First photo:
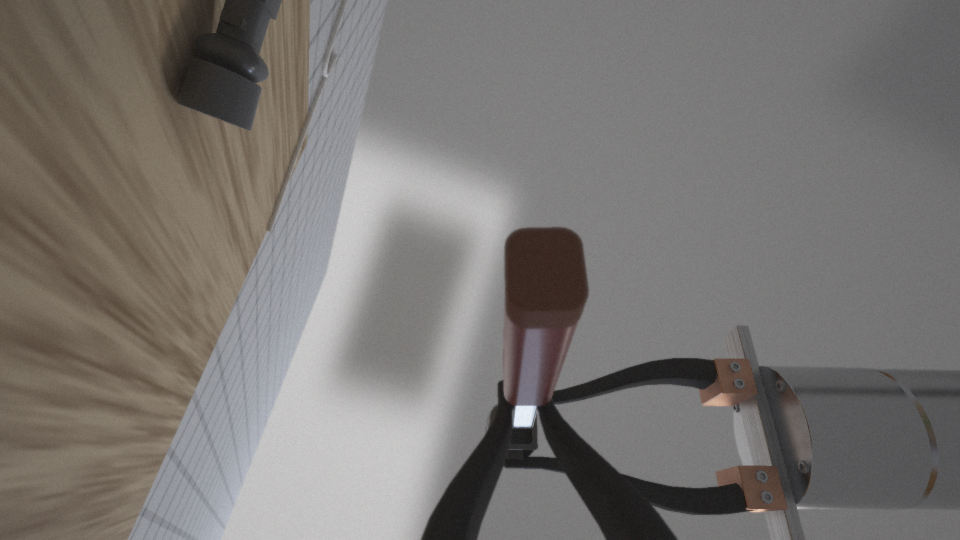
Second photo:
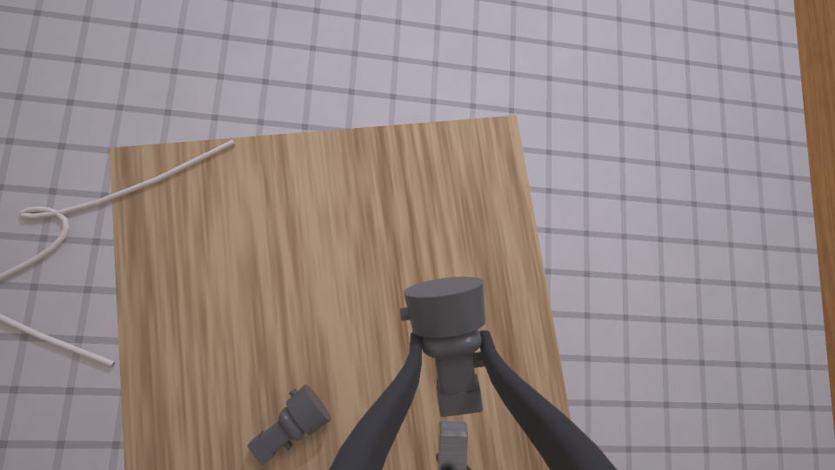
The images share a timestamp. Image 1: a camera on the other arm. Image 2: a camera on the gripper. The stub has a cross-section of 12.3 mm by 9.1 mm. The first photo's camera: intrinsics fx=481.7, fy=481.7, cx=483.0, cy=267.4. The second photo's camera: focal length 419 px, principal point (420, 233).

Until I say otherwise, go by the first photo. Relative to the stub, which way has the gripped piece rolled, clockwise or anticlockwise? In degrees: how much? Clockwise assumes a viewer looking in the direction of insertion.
0.9° anticlockwise
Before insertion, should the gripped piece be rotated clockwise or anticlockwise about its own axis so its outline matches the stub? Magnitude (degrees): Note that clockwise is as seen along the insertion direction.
0.9° clockwise
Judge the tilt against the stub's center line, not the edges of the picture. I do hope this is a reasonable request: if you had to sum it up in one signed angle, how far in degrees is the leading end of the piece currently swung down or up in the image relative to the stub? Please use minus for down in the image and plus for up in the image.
-9.3°
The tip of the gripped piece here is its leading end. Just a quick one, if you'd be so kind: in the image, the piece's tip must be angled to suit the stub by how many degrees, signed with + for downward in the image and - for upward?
-9.3°
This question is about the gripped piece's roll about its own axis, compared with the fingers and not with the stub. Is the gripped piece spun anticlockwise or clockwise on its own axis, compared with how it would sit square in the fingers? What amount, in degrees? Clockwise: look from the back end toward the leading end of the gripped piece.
0.6° clockwise
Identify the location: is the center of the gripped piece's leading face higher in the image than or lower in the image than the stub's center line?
lower
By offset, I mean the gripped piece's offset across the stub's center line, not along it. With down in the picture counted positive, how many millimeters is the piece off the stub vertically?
2.8 mm
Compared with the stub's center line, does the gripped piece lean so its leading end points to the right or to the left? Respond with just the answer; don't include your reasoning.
right
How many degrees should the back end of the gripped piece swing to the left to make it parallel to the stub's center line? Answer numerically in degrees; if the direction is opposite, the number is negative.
-4.2
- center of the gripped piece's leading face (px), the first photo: (520, 426)
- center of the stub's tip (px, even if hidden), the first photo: (521, 413)
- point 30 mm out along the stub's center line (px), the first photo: (518, 430)
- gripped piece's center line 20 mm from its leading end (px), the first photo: (514, 429)
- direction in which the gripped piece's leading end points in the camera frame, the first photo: [0.05, -0.36, -0.93]
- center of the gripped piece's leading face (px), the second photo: (460, 404)
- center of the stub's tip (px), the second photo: (453, 426)
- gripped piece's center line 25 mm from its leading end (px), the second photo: (452, 350)
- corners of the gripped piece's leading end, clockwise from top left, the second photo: (439, 398), (479, 393), (483, 412), (440, 417)
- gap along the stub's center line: 10.6 mm
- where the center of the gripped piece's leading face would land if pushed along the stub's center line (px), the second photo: (459, 426)
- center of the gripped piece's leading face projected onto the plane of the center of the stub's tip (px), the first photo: (521, 421)
